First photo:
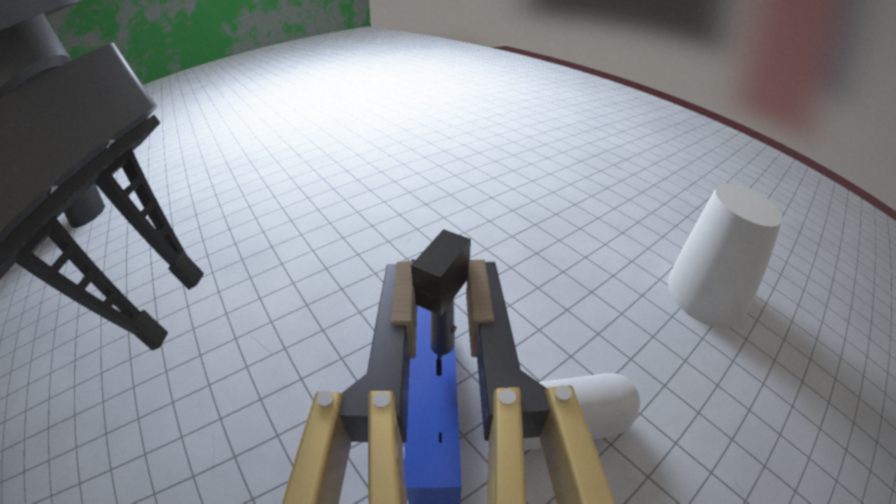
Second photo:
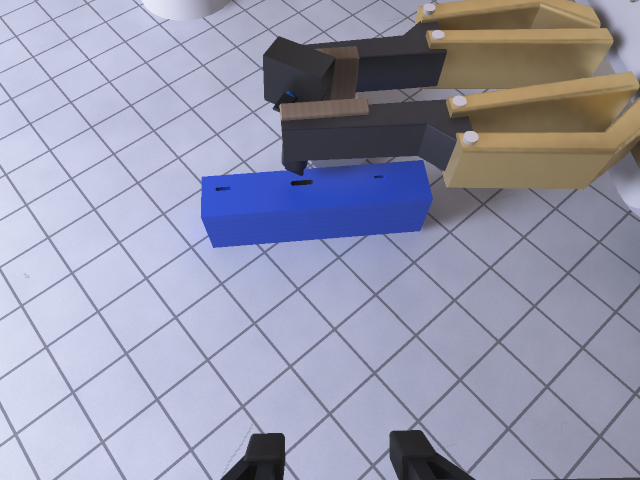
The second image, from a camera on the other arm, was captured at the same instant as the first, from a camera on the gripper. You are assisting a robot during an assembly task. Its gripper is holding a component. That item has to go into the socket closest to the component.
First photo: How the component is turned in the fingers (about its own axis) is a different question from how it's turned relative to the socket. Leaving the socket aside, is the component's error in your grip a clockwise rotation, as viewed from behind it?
Yes
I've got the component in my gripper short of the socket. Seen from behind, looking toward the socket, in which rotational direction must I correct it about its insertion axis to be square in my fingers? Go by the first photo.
Counter-clockwise
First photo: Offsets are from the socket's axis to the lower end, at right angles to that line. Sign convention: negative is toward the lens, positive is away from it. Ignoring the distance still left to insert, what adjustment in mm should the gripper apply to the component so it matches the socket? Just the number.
-3
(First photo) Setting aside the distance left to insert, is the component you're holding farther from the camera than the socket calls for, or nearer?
Farther
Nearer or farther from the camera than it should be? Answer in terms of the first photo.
farther
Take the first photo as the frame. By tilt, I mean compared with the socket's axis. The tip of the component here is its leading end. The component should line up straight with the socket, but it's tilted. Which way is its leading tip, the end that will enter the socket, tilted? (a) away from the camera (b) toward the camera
a
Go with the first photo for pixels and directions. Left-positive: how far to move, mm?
2 mm
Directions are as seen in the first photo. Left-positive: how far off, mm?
-2 mm
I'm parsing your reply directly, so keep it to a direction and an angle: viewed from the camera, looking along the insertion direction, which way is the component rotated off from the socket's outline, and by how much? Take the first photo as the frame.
clockwise 31°
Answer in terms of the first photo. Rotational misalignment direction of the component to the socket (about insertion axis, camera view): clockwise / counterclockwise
clockwise
